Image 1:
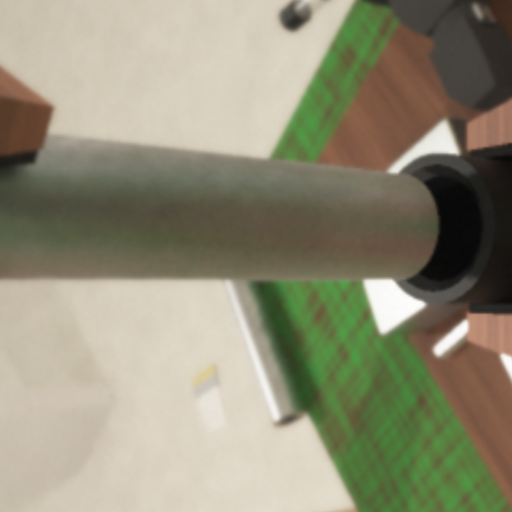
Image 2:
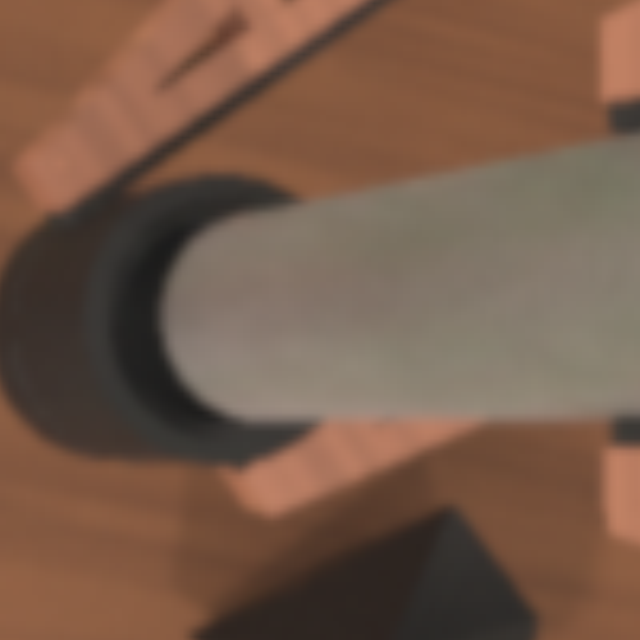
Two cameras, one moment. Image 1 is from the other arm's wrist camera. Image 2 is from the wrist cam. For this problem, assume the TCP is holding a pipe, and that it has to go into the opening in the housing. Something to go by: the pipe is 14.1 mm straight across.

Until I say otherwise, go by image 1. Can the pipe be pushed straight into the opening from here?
Yes. It's lined up and straight, so slide it straight in.
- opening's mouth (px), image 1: (432,228)
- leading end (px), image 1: (397,227)
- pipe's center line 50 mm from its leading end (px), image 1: (42,207)
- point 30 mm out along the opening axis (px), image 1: (263,218)
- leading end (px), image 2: (260,316)
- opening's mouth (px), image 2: (225,319)
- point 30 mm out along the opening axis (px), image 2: (387,301)
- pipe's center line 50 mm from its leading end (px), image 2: (589,282)
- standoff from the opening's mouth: 7.2 mm
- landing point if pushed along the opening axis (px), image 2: (226,320)
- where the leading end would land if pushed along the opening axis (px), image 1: (432,229)
